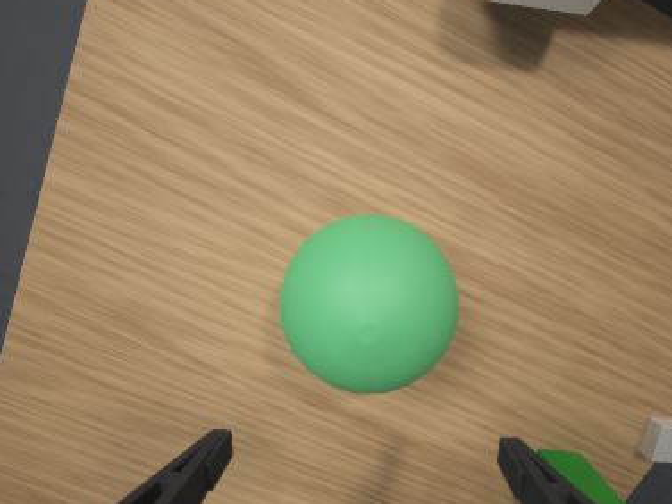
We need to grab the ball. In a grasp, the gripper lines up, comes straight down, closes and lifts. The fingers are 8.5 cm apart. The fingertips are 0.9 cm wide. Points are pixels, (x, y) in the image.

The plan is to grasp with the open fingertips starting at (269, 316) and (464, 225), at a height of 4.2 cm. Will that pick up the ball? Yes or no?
Yes
